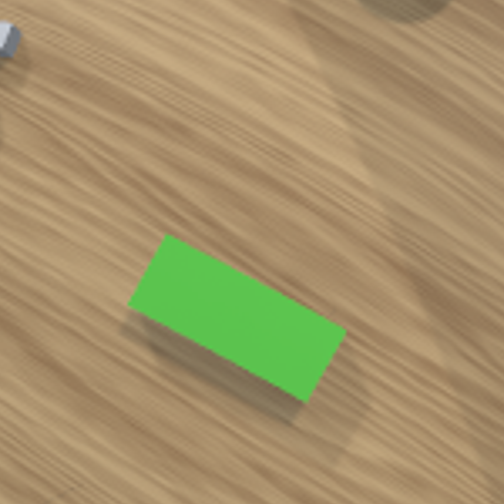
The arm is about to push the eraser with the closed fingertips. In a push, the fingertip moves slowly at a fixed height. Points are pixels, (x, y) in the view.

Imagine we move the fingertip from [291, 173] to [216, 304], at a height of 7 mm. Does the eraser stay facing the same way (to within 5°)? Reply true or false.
false
